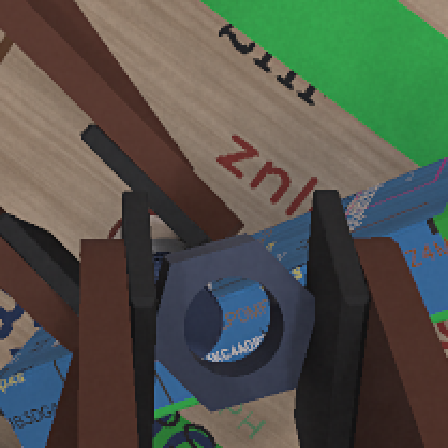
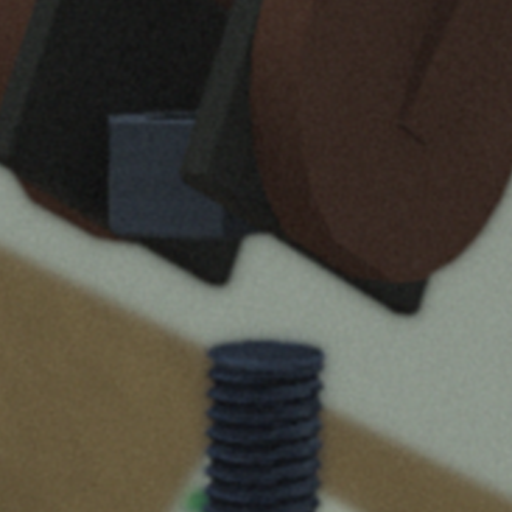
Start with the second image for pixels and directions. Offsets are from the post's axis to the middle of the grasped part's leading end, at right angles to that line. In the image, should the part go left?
No
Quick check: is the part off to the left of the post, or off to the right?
It's off to the left.
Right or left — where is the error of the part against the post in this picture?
Left
